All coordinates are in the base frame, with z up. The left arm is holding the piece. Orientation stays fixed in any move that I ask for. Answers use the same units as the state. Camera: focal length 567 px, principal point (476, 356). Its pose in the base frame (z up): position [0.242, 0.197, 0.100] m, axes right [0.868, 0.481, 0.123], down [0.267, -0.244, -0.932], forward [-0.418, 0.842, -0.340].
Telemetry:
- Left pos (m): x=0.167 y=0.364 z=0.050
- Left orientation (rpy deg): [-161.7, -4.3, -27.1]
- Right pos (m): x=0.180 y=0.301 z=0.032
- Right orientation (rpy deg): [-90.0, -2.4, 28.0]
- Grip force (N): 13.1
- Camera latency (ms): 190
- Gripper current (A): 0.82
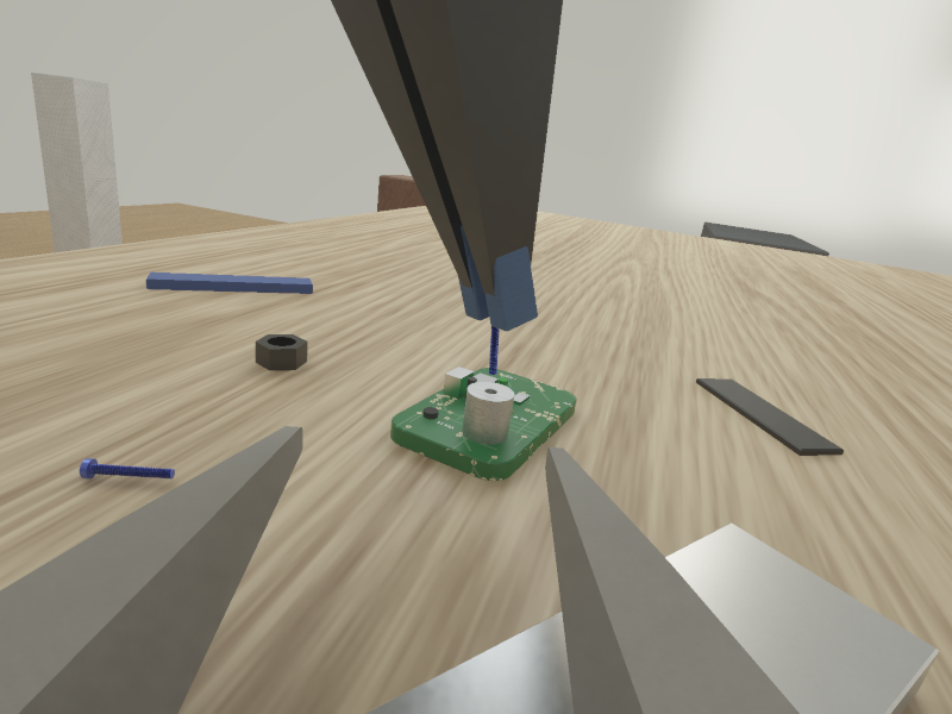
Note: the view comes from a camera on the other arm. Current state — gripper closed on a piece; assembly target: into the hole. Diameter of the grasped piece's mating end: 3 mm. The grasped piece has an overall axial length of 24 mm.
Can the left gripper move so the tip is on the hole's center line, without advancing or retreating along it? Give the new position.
x=0.167 y=0.364 z=0.050
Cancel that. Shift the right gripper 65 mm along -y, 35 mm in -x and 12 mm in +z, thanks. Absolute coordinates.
x=0.145 y=0.236 z=0.044
